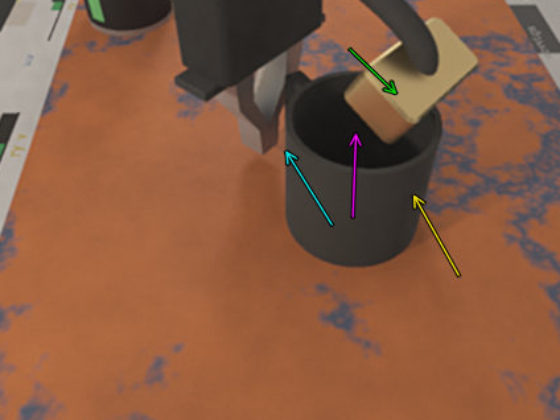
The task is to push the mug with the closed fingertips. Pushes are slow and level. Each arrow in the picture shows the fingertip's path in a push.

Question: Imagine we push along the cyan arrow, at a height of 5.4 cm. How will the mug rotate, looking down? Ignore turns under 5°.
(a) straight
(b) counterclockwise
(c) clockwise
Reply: c
